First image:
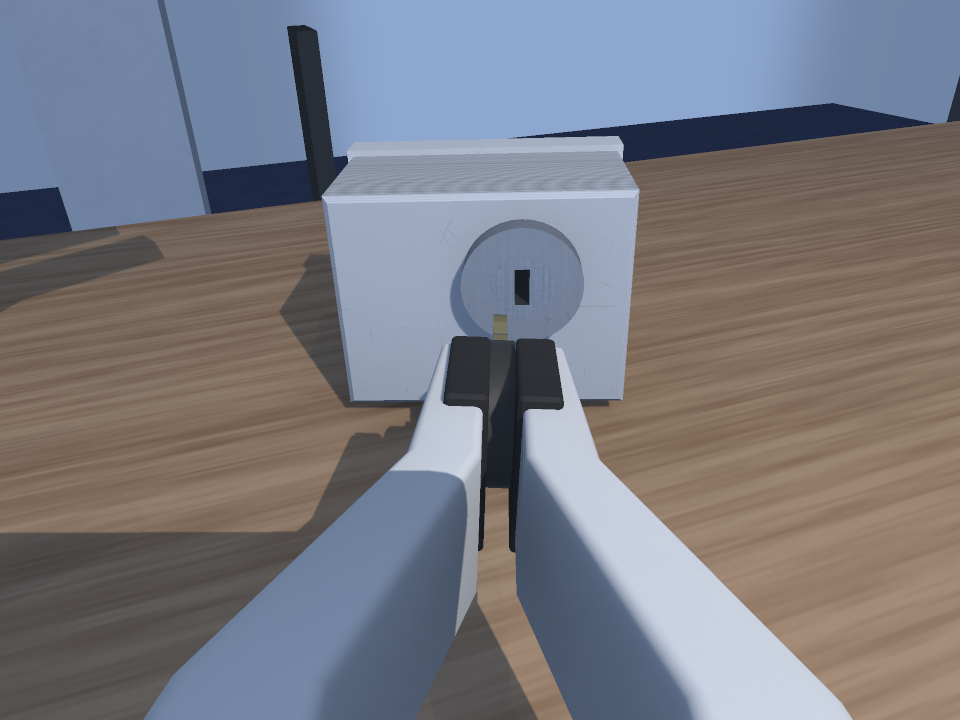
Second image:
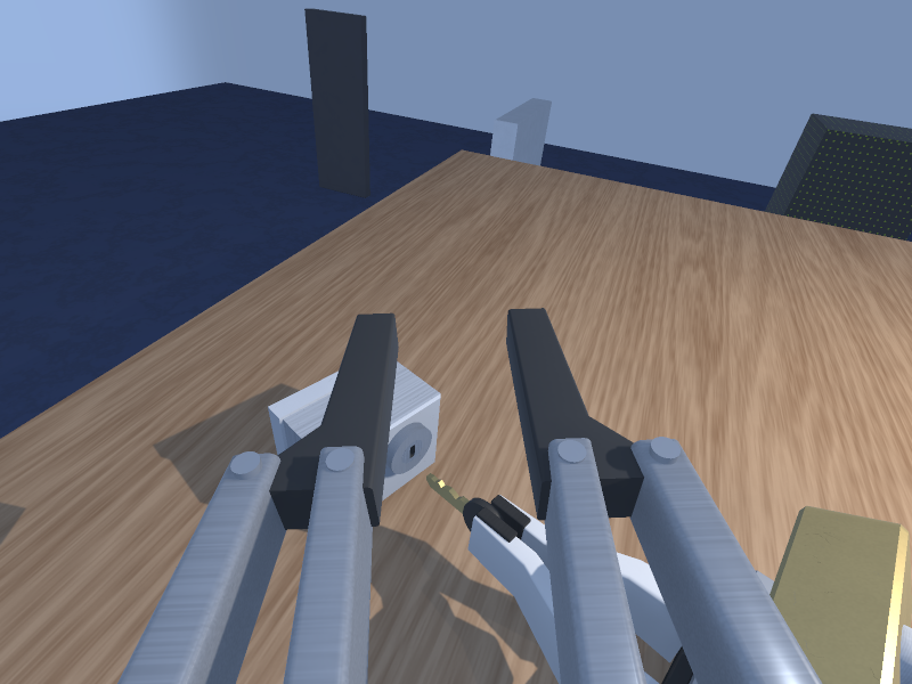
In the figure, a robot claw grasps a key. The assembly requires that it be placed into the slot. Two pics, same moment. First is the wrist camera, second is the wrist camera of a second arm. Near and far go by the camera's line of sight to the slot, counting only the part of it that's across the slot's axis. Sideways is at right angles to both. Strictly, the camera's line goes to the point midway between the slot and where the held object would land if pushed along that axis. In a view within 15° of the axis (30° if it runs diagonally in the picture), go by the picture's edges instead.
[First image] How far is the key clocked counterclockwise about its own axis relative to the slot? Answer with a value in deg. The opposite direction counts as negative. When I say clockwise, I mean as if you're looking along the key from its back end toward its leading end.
-3
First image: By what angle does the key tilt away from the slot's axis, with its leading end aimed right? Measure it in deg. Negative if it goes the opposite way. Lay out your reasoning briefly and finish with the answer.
Leading end at (500, 319)
30 mm back along its center line: (499, 398)
If it were straight, that would be at (497, 403)
The difference has a component of 2.3 px right
At about 6.43 px/mm, that's 2.3 / 6.43 = 0.4 mm
Its back end leans asin(0.4 / 30) = 1° that way, so its leading end points left
So: -1
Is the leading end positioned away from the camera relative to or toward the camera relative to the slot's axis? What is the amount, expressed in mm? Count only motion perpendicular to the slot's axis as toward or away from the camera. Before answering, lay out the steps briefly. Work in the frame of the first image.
The first image: leading end at (500, 319), slot at (522, 287)
The second image: leading end at (428, 476), slot at (412, 451)
Let g be the gap along the axis, d the offset away from the first image's camera, and s the offset to the right in the first image
s ≈ -4.5 mm
In the first image it looks 6.0 mm out along the axis: 0.4 g + 0.92 d + 0.03 s = 6.0
In the second image it looks 12.9 mm out along the axis: 0.88 g + 0.4 d + 0.24 s = 12.9
Solving: g = 16.0 mm, d = -0.3 mm
So: toward, 0.3 mm
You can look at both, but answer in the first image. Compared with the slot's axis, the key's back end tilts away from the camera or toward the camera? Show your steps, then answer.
If it were straight, the key would be seen about 26° from end-on
It's seen about 24° from end-on
Its back end leans 26 - 24 = 2° toward the camera, so its leading end points away from the camera
So: toward
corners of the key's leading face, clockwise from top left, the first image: (493, 314), (506, 314), (506, 325), (493, 324)
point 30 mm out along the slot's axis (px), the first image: (524, 355)
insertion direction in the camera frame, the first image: [0.04, -0.49, 0.87]
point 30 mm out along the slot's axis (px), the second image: (456, 489)
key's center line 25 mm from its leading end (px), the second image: (468, 509)
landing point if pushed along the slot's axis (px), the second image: (405, 456)
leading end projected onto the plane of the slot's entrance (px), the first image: (501, 286)
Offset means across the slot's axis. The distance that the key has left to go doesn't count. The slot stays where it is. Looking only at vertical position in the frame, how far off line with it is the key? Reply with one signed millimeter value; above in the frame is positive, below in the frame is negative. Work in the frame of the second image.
-3.8 mm
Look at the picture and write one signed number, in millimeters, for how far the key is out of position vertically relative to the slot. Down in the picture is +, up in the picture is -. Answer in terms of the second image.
+3.8 mm
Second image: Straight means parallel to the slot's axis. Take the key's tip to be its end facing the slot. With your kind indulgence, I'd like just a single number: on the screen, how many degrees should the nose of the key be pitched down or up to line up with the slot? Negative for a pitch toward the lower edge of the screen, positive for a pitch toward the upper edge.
+2°
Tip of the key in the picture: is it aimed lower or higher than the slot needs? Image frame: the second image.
lower
